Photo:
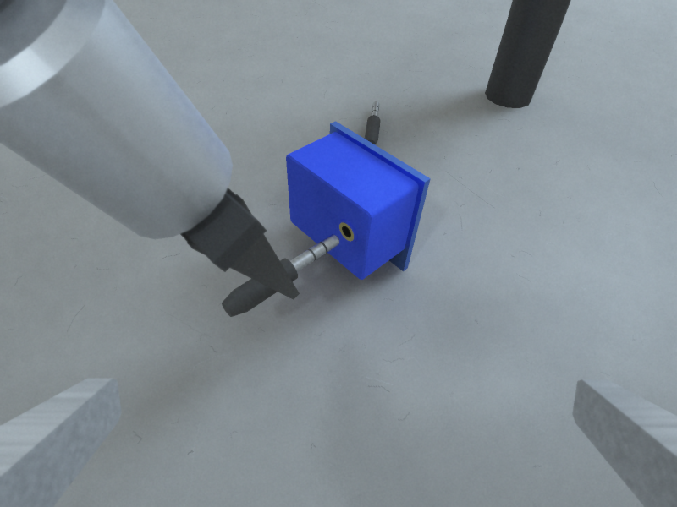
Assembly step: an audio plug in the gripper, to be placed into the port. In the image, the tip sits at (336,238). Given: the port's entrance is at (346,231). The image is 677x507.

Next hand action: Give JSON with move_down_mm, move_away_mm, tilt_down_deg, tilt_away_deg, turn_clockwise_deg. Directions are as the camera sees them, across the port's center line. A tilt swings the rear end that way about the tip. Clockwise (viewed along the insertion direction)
{"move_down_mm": -0.2, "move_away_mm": -0.1, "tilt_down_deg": 0, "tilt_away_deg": 0, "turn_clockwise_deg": 0}
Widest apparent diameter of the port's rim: 13 px
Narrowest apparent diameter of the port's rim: 7 px
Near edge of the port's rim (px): (349,229)
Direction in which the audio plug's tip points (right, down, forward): [0.73, -0.50, 0.46]
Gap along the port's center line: 7.2 mm
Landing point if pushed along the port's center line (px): (346,232)
